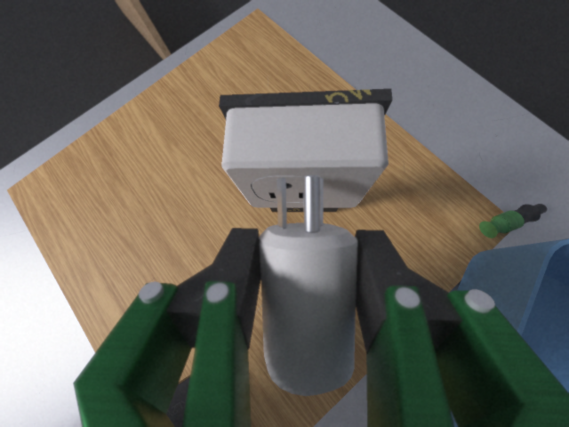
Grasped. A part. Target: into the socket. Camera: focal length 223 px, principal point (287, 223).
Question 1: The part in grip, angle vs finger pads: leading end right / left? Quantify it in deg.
left, 2°
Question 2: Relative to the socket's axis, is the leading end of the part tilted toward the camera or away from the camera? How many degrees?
toward, 22°
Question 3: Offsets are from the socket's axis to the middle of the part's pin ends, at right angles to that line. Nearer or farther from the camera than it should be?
nearer
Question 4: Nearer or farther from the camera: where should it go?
farther
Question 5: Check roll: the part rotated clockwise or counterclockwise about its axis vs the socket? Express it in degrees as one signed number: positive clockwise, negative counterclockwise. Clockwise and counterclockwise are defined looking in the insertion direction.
20
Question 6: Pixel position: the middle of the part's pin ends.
(304, 176)
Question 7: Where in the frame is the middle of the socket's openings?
(286, 191)
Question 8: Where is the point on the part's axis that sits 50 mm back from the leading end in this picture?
(306, 325)
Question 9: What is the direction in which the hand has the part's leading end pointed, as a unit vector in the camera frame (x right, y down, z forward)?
[-0.02, -0.99, -0.14]
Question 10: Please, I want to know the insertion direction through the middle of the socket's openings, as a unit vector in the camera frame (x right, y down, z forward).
[0.02, -0.97, 0.23]
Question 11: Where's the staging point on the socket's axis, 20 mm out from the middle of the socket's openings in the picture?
(284, 239)
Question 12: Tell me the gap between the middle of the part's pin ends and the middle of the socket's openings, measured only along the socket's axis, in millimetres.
3.8 mm
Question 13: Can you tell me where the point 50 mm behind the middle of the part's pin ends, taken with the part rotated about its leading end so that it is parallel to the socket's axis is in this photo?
(303, 354)
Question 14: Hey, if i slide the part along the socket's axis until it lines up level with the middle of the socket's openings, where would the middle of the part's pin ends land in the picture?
(304, 165)
